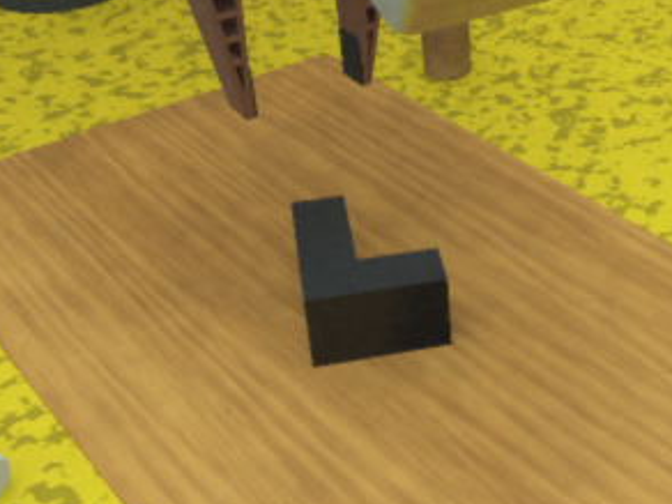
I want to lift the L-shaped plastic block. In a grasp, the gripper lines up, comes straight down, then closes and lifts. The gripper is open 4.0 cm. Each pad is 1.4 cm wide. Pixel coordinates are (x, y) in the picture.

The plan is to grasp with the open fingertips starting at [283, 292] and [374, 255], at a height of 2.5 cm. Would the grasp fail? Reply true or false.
false
